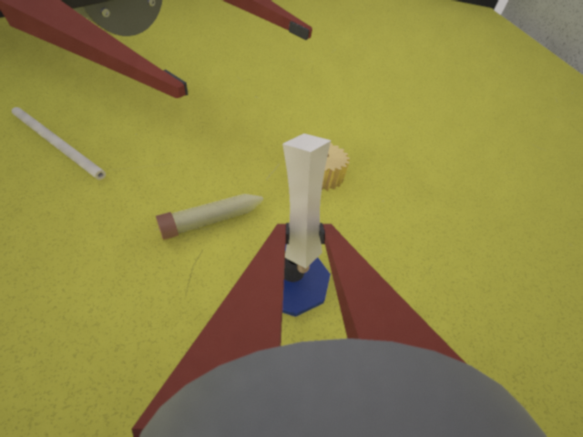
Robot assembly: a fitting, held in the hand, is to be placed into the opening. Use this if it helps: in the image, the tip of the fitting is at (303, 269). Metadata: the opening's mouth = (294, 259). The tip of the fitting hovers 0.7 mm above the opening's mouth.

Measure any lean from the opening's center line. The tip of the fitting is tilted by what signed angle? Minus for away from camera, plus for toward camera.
+8°

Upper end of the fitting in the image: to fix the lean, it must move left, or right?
right

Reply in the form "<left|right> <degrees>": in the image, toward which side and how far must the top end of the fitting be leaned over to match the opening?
right 9

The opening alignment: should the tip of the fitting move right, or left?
left

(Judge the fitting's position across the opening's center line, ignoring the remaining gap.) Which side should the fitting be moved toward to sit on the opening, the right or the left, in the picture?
left

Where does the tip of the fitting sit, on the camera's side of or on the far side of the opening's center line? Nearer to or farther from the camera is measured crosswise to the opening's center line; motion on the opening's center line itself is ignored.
camera's side

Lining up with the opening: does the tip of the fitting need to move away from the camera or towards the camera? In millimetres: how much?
5.9 mm away

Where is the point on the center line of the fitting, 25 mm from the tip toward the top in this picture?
(304, 233)

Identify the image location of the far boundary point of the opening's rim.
(295, 254)

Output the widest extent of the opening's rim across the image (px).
13

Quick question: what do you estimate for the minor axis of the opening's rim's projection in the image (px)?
10

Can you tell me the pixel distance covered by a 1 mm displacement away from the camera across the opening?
1.4

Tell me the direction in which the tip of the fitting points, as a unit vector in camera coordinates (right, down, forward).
[0.00, 0.82, 0.58]

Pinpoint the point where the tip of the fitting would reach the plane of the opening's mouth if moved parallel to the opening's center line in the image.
(302, 270)

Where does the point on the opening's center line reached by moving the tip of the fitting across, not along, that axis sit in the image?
(294, 258)
